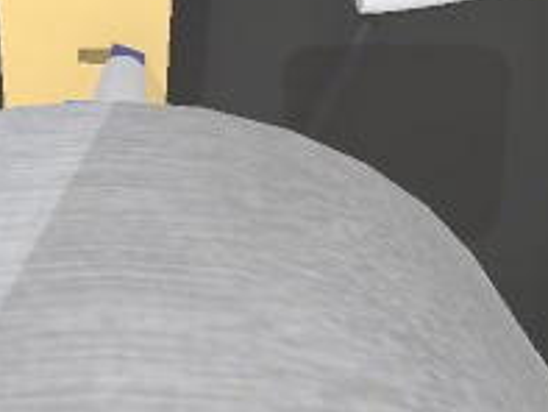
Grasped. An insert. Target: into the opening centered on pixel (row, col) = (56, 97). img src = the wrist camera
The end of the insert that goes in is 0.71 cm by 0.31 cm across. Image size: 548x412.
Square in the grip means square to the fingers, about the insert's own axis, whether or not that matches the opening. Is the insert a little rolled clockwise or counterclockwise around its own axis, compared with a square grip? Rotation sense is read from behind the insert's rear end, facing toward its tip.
clockwise

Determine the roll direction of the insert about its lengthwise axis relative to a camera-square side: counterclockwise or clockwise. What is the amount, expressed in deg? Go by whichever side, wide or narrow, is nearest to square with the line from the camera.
clockwise, 11°

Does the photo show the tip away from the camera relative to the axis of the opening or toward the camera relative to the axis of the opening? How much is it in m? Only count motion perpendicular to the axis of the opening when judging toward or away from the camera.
toward, 0.0011 m

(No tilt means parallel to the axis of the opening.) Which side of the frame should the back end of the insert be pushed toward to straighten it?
Right

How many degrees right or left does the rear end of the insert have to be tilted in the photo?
6° right.

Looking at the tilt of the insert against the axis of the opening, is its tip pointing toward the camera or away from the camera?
toward

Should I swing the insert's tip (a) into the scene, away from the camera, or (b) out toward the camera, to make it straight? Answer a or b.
a

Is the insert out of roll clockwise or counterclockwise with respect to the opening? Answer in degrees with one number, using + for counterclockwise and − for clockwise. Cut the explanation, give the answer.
-18

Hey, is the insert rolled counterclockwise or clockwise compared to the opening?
clockwise
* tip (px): (127, 53)
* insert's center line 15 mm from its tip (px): (120, 94)
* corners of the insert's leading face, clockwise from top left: (113, 42), (145, 53), (140, 64), (108, 54)
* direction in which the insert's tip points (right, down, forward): [0.09, -0.61, 0.79]
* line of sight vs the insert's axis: 32°
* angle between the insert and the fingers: 10°
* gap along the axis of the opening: 0.0005 m
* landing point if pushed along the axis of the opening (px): (127, 52)
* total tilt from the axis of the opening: 8°
